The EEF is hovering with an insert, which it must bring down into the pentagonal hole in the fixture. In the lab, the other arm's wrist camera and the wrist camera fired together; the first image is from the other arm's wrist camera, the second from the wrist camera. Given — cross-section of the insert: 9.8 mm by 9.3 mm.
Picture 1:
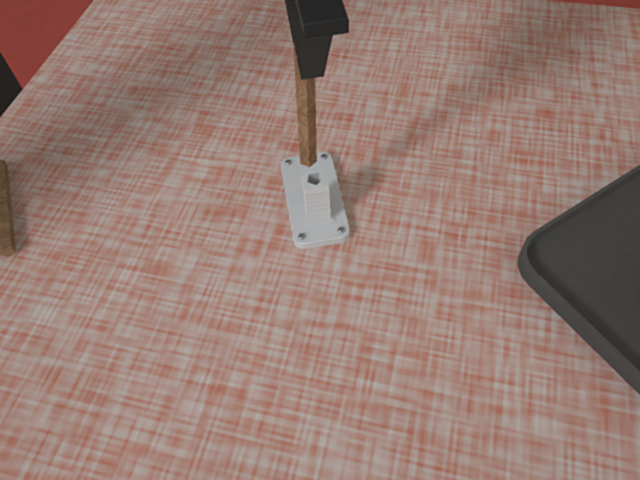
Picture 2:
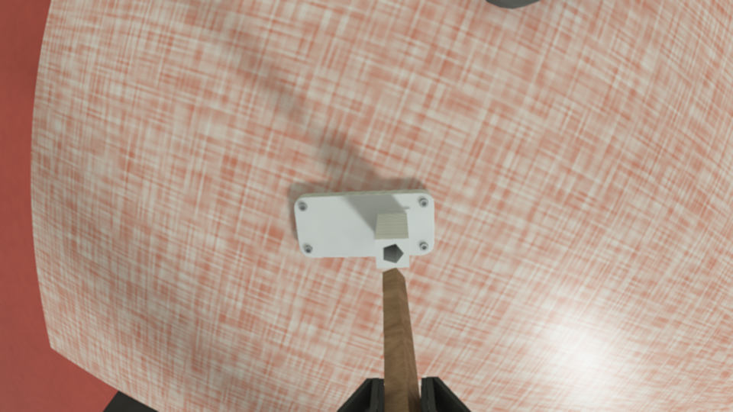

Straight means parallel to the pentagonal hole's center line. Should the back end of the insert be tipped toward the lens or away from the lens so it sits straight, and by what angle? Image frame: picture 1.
Away from the lens, 2°

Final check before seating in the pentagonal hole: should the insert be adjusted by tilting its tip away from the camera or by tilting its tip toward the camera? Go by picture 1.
It should be adjusted by tilting its tip 2° toward the camera.

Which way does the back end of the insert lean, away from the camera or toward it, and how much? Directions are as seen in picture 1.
Toward the camera, 2 degrees.

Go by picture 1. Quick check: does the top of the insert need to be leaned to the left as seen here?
Yes.

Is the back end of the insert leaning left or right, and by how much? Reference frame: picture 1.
Right, 2°

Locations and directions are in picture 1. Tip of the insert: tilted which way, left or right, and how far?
2° to the left

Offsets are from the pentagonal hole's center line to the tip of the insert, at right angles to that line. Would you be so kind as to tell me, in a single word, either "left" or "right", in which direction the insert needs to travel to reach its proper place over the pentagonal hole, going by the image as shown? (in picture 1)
right
